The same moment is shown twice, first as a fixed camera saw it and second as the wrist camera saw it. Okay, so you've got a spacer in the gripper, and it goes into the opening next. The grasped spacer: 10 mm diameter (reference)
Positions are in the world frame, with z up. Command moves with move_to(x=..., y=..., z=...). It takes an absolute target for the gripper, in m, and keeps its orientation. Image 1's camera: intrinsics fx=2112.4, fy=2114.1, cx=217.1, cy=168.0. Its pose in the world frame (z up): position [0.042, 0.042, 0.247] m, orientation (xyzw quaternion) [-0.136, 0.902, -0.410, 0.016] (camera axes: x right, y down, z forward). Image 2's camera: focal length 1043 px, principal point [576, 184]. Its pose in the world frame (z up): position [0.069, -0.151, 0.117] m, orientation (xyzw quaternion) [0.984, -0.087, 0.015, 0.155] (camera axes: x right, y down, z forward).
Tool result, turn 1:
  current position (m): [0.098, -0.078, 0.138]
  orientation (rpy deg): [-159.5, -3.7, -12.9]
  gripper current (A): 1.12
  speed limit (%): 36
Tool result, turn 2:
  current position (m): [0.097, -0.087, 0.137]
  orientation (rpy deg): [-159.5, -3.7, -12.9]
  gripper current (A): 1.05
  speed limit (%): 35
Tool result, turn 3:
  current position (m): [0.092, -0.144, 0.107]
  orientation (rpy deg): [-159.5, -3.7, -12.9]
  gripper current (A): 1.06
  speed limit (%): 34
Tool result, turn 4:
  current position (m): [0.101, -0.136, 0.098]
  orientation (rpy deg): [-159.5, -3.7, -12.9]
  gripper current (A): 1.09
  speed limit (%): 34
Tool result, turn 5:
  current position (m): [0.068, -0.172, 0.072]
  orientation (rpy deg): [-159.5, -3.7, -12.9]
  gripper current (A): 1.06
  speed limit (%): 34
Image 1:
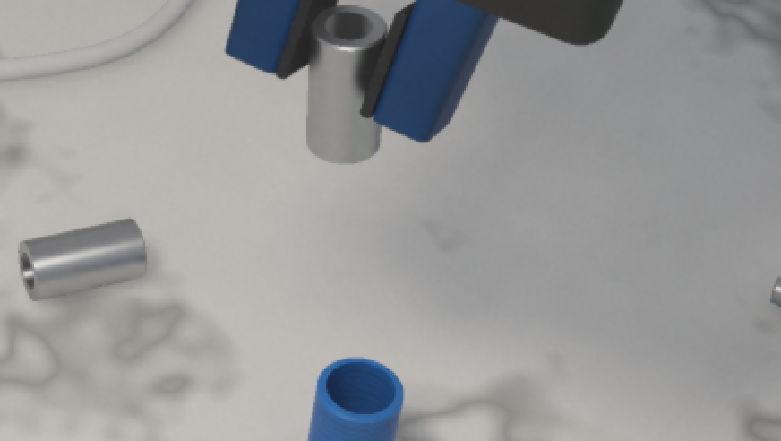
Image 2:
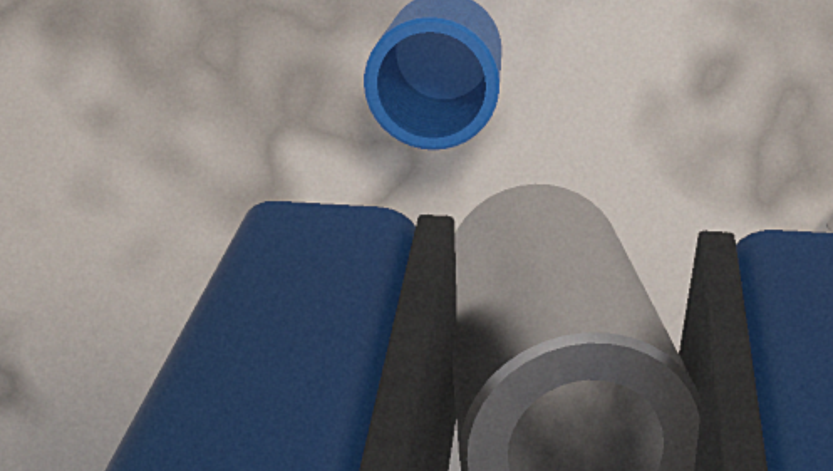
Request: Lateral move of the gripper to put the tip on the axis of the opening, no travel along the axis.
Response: move_to(x=0.059, y=-0.169, z=0.072)

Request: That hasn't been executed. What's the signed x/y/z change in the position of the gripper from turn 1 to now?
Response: [-0.030, -0.094, -0.066]

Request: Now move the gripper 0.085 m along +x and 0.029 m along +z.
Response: move_to(x=0.153, y=-0.172, z=0.101)

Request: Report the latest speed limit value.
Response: 34%
